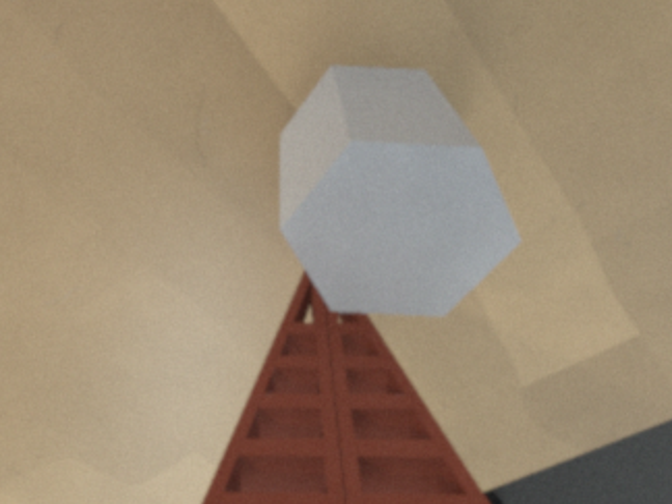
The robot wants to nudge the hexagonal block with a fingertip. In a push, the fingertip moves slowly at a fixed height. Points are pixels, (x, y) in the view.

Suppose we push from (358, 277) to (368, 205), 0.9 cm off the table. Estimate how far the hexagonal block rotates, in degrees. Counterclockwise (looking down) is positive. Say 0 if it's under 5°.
0
